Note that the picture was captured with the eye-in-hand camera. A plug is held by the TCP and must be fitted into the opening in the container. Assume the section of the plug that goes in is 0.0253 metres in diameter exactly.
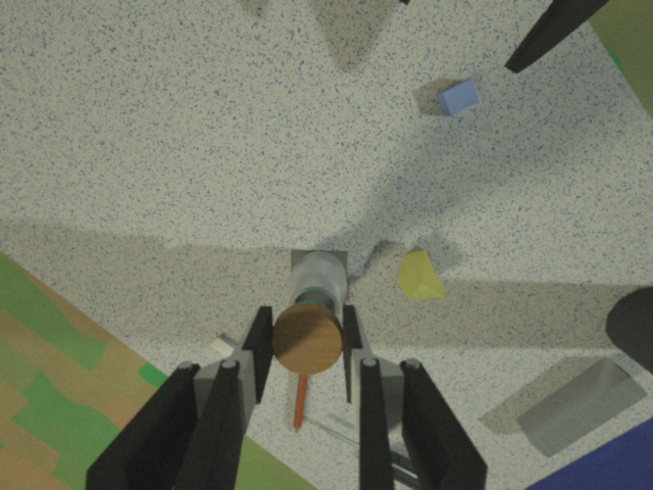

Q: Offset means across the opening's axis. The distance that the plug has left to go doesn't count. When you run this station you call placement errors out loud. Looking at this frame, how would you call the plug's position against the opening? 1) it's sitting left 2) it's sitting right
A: 1
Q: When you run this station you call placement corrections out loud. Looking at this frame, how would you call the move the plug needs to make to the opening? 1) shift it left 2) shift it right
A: 2
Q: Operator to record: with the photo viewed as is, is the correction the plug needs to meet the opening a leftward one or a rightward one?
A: Rightward
